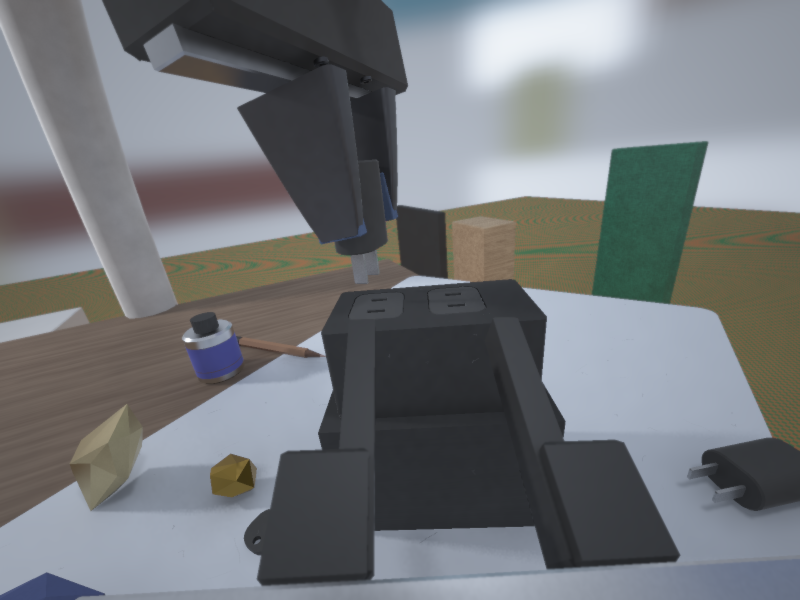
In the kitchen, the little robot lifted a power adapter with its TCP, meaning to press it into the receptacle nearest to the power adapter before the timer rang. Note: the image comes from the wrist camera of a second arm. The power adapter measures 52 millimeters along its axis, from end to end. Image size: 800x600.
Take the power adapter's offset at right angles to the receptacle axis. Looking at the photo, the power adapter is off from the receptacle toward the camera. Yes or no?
No
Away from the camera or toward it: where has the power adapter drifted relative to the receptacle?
Away from it
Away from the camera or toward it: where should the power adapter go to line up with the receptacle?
Toward it
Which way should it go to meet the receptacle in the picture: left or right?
Right
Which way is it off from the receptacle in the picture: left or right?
Left
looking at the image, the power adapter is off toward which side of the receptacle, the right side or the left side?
the left side
